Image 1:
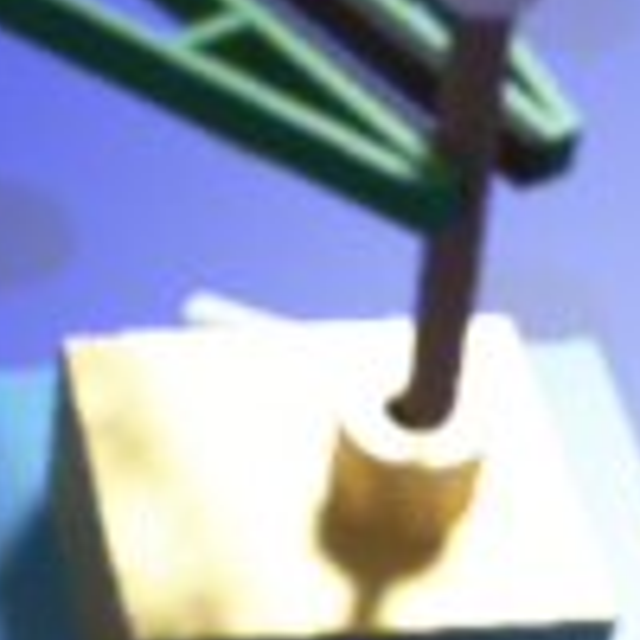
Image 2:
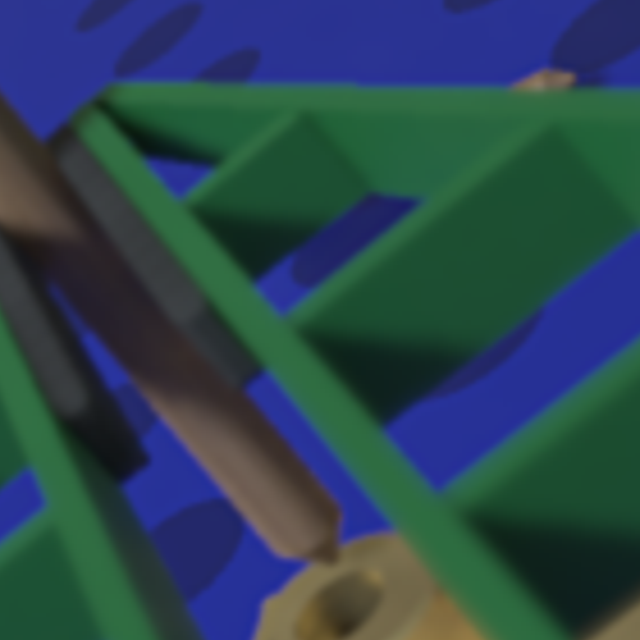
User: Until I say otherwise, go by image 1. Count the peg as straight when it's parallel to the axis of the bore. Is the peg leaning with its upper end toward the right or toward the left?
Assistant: Its upper end is leaning toward the left.
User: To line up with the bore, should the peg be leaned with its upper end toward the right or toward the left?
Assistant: Its upper end should be leaned toward the right.
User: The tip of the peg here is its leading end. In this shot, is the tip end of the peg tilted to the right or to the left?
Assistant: It's tilted to the right.
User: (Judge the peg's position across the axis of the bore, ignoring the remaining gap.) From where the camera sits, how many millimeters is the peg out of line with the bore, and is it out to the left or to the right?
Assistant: 1 mm, to the right
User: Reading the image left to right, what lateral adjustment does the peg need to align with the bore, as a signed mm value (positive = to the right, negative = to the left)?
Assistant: -1 mm
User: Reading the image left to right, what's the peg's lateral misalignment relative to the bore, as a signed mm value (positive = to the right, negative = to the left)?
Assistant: +1 mm
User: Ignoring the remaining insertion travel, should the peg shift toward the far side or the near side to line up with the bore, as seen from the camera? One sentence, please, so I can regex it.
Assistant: It should shift toward the far side.
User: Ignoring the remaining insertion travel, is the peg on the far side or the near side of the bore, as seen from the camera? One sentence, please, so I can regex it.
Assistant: It is on the near side.
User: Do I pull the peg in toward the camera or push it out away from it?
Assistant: Push it out away from the camera, 3 mm.
